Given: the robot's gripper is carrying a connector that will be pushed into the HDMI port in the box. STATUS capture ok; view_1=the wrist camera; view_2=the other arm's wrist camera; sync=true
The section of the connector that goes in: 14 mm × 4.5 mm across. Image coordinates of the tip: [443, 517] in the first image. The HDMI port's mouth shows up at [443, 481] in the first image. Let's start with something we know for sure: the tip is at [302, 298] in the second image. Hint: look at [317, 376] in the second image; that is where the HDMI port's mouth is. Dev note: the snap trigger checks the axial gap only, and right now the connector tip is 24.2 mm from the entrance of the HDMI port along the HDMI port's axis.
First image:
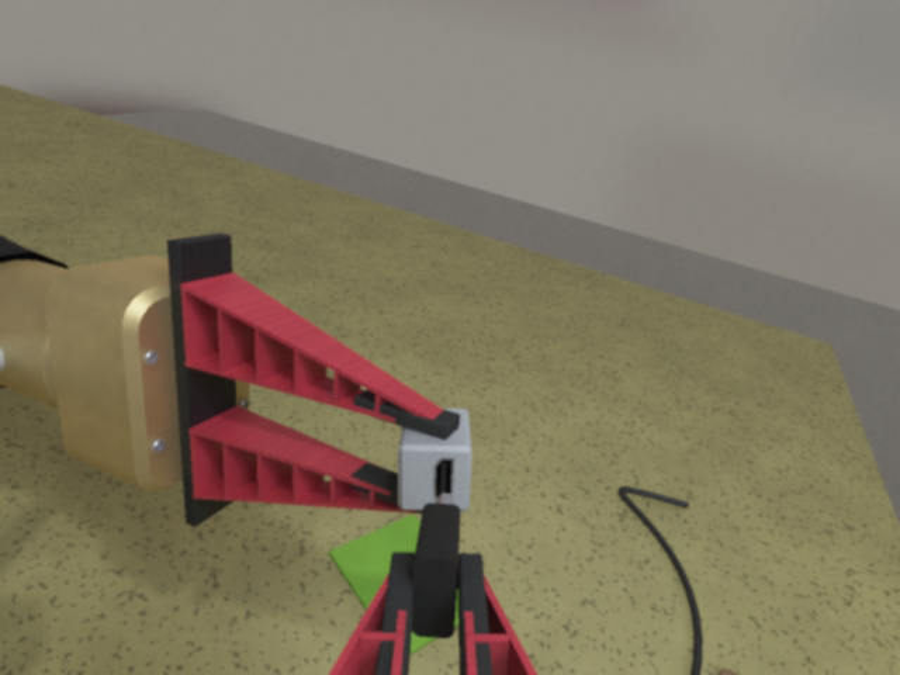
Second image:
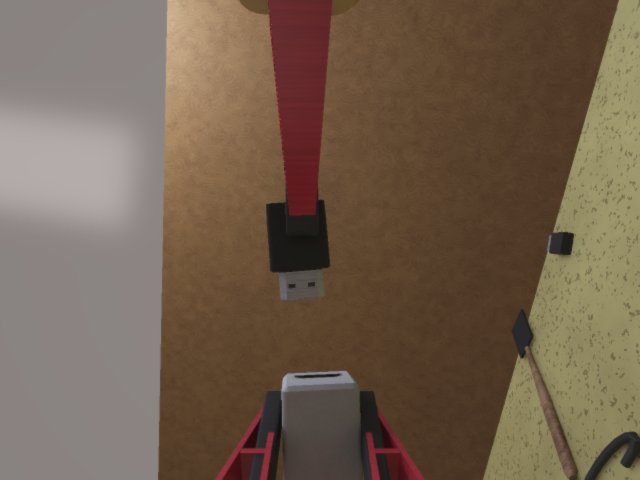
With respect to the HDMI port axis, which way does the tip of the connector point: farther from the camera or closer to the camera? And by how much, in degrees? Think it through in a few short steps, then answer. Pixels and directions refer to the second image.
If it were straight, the connector would be seen about 90° from end-on
It's seen about 86° from end-on
Its tail end leans 90 - 86 = 4° closer to the camera, so its tip points farther from the camera
Final answer: Farther, 4°

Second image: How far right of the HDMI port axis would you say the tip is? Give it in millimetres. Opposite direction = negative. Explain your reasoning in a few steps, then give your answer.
Tip at [302, 298], HDMI port at [317, 376]
Gap along the axis ≈ 24.2 mm
Pushed straight in, it lands at [304, 376]
Its miss has a component of 13.2 px left
Scale that way ≈ 3.2 px/mm
Offset = 13.2 / 3.2 = 4.1 mm
Final answer: -4.1

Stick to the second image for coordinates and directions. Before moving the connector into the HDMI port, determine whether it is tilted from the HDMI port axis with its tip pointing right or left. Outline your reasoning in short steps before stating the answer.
Tip at [302, 298]
10 mm back along its center line: [300, 267]
If it were straight, that would be at [301, 267]
The difference has a component of 1.7 px left
At about 3.11 px/mm, that's 1.7 / 3.11 = 0.5 mm
Its tail end leans asin(0.5 / 10) = 3° that way, so its tip points right
Final answer: Right
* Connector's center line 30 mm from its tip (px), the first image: [434, 596]
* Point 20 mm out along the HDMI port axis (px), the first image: [443, 521]
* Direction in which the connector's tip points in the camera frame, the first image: [0.05, -0.24, 0.97]
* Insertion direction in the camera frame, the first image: [-0.01, -0.30, 0.95]
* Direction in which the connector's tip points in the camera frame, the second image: [0.08, 0.99, -0.07]
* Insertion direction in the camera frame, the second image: [0.03, 0.99, -0.13]
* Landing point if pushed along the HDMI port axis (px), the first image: [443, 468]

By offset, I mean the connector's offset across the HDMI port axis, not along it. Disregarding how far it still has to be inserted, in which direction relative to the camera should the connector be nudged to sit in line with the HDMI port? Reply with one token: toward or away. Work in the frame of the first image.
away

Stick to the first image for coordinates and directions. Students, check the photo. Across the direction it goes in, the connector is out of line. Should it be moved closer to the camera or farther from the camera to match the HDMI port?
Farther
